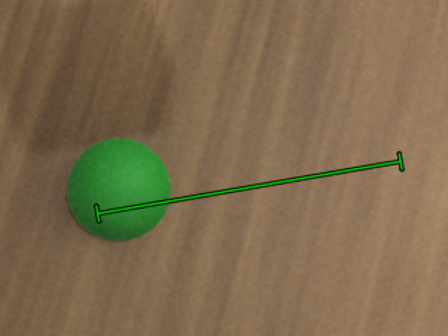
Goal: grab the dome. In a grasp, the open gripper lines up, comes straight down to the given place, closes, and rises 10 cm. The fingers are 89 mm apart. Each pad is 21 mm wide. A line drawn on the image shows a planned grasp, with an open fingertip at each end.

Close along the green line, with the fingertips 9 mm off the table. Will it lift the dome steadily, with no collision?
No.
